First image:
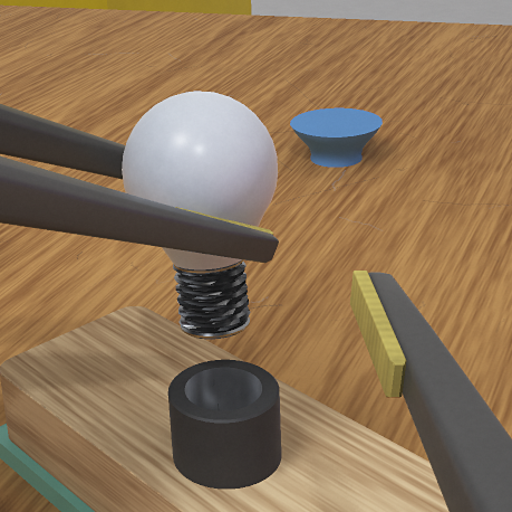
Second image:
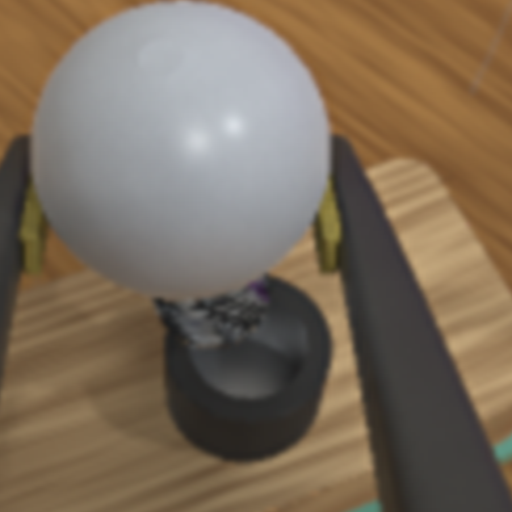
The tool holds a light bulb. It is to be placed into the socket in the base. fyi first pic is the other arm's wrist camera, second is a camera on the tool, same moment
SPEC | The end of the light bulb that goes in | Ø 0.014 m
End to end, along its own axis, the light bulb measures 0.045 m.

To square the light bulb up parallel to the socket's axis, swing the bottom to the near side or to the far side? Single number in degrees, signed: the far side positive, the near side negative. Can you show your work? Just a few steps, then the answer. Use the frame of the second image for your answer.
If it were straight, the light bulb would be seen about 28° from end-on
It's seen about 28° from end-on
Its upper end leans 28 - 28 = 0°
Answer: 0
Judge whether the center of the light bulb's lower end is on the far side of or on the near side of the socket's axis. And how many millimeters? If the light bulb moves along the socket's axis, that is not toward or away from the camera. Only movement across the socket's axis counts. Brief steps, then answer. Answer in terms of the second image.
The second image: bottom at [212, 298], socket at [248, 343]
The first image: bottom at [215, 325], socket at [223, 388]
Let g be the gap along the axis, d the offset away from the second image's camera, and s the offset to the right in the second image
s ≈ -4.8 mm
In the second image it looks 4.9 mm out along the axis: 0.43 g + 0.9 d + 0.03 s = 4.9
In the first image it looks 11.8 mm out along the axis: 0.84 g + 0.13 d - 0.53 s = 11.8
Solving: g = 11.0 mm, d = 0.4 mm
Answer: Far side, 0.4 mm
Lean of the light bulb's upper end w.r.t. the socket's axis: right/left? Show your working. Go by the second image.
Bottom at [212, 298]
30 mm back along its center line: [181, 157]
If it were straight, that would be at [219, 154]
The difference has a component of 37.2 px left
At about 10.29 px/mm, that's 37.2 / 10.29 = 3.6 mm
Its upper end leans asin(3.6 / 30) = 7° that way, so its bottom points right
Answer: Left
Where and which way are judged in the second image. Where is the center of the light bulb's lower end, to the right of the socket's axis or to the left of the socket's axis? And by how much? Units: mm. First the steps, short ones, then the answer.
Bottom at [212, 298], socket at [248, 343]
Gap along the axis ≈ 11.0 mm
Pushed straight in, it lands at [210, 338]
Its miss has a component of 38.5 px left
Scale that way ≈ 7.99 px/mm
Offset = 38.5 / 7.99 = 4.8 mm
Answer: Left, 4.8 mm
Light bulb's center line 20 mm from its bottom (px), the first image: [205, 226]
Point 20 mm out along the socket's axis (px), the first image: [218, 295]
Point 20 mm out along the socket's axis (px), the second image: [257, 266]
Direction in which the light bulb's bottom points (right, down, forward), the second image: [0.12, 0.66, 0.74]
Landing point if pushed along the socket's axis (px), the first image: [218, 374]
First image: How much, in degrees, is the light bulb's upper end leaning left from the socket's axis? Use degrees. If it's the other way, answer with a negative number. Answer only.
2
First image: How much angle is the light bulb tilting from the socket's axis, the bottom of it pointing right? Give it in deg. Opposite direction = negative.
2
